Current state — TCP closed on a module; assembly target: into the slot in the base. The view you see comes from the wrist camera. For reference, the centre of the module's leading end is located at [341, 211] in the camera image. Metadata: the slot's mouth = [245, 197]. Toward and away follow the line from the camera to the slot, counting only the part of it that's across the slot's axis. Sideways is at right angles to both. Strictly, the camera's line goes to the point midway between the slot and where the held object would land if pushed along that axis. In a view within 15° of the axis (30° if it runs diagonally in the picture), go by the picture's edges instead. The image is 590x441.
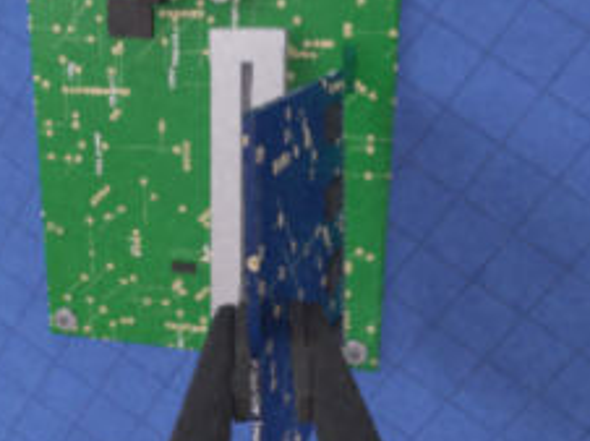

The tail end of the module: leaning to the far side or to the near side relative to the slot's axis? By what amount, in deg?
Near side, 1 degree

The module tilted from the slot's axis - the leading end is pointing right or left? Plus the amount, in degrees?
Right, 5 degrees

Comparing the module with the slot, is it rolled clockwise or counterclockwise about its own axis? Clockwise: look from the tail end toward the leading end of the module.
Counterclockwise

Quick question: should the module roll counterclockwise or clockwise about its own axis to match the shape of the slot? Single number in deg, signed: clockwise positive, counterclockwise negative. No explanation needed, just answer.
3
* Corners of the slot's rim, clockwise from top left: [240, 61], [252, 61], [250, 321], [239, 320]
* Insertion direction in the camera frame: [0.25, -0.27, 0.93]
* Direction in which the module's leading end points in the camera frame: [0.32, -0.21, 0.93]
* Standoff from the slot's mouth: 3.8 mm
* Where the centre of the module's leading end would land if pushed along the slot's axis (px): [343, 205]
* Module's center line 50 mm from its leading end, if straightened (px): [310, 314]
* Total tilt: 5 degrees
